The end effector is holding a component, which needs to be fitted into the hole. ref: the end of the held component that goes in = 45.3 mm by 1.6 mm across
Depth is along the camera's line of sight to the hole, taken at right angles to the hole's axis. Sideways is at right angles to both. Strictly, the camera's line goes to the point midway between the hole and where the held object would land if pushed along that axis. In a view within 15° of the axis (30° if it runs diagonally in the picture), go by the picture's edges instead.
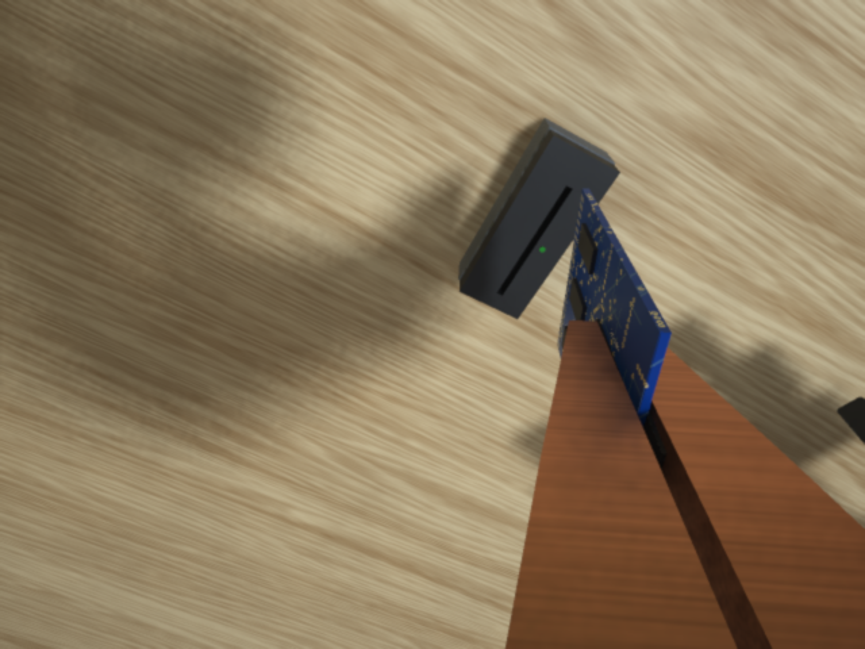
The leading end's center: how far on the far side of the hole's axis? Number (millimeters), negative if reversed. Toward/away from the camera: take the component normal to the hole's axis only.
-10.7
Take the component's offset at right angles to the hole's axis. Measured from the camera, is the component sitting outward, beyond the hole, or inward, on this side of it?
Inward
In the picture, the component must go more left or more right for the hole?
More left
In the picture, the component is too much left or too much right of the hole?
Too much right
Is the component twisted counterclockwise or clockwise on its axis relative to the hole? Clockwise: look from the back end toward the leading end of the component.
counterclockwise
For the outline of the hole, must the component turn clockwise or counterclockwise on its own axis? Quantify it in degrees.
clockwise, 26°
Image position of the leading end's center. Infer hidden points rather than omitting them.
(571, 272)
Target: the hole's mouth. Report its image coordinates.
(532, 244)
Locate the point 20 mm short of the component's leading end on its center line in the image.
(584, 311)
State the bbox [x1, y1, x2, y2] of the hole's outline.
[496, 185, 572, 295]
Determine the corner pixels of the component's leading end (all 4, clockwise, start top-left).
(581, 189), (588, 189), (562, 342), (557, 342)
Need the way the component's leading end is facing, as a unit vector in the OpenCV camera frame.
[0.07, -0.52, 0.85]
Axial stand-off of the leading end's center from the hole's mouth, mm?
48.4 mm
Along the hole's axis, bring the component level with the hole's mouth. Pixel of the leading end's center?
(550, 209)
